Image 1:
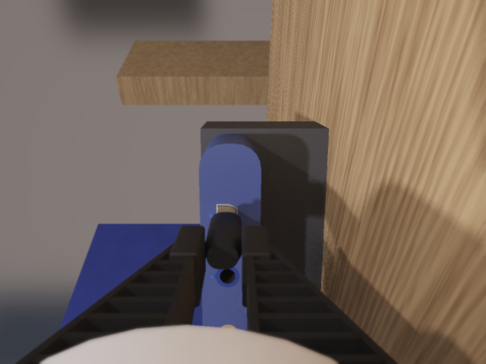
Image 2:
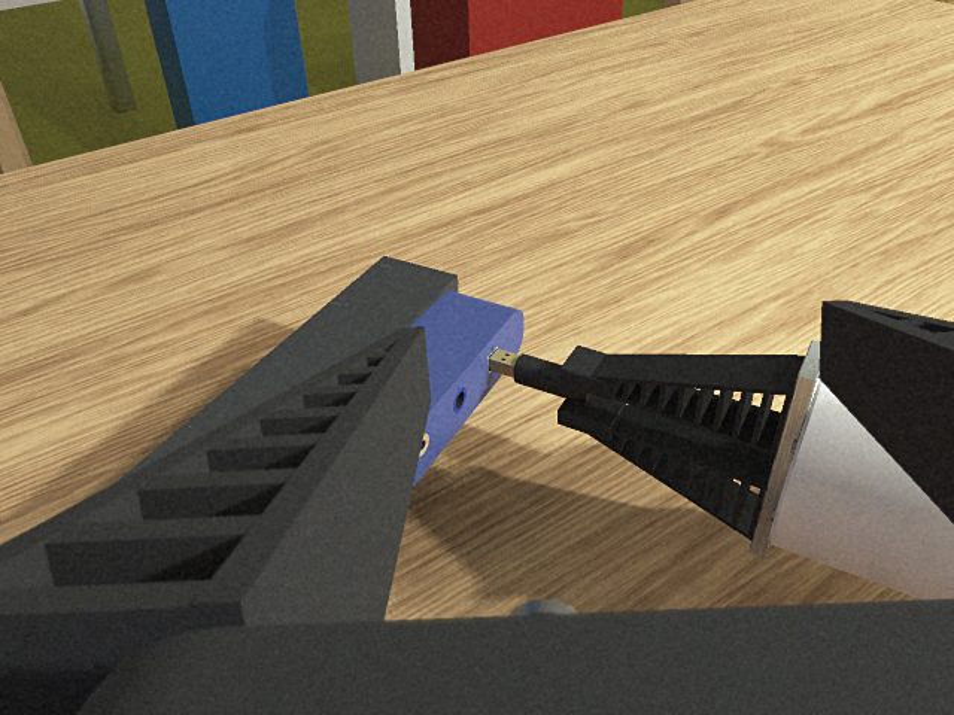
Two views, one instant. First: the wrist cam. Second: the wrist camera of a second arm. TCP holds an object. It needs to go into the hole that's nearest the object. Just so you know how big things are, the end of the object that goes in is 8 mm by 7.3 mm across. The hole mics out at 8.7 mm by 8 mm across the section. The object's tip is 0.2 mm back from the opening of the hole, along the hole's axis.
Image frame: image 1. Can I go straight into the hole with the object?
Yes. It's lined up and straight, so push it straight in.

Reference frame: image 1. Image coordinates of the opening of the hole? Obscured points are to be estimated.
(227, 215)

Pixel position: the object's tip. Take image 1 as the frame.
(227, 214)

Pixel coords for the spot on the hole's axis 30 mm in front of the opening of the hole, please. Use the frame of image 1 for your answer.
(224, 241)

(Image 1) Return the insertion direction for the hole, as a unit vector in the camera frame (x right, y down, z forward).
[0.00, -0.23, 0.97]

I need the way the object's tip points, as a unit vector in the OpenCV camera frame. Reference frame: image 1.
[0.00, -0.23, 0.97]

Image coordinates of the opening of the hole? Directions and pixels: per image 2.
(492, 360)

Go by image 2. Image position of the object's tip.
(493, 360)

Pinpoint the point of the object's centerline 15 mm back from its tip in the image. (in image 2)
(525, 370)

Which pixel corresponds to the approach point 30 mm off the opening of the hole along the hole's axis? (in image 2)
(557, 380)

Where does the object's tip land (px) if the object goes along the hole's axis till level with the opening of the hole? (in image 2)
(492, 360)

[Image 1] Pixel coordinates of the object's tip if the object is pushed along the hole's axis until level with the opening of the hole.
(227, 214)
